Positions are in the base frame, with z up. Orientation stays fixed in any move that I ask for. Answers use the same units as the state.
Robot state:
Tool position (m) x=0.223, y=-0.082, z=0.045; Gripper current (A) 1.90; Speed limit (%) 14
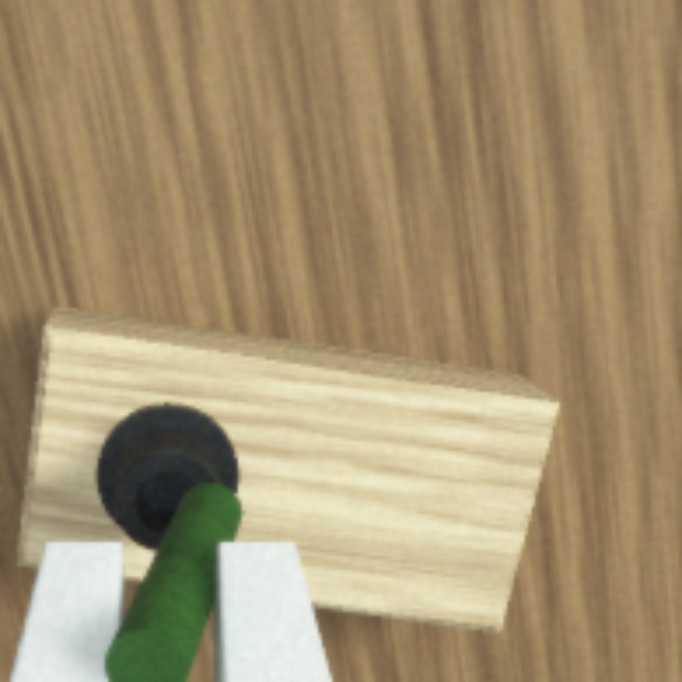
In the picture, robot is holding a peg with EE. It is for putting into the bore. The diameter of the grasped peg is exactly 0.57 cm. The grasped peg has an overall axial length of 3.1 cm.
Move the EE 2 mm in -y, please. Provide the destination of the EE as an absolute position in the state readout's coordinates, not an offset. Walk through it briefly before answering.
Now at x=0.223, y=-0.082, z=0.045
Move by x=0.000, y=-0.002, z=0.000
x: 0.223 + 0.000 = 0.223
y: -0.082 - 0.002 = -0.084
z: 0.045 + 0.000 = 0.045
=> x=0.223, y=-0.084, z=0.045
